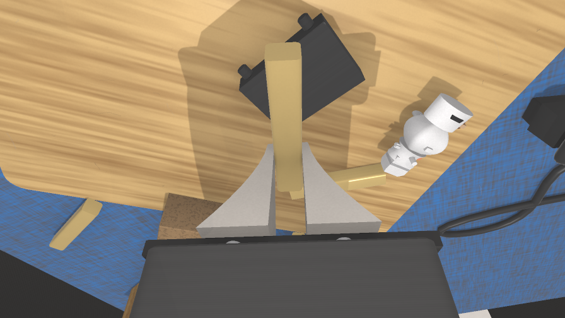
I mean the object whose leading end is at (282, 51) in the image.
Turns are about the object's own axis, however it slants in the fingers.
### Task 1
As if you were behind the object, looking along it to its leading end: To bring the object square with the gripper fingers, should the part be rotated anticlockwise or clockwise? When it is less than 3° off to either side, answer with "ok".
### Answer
ok
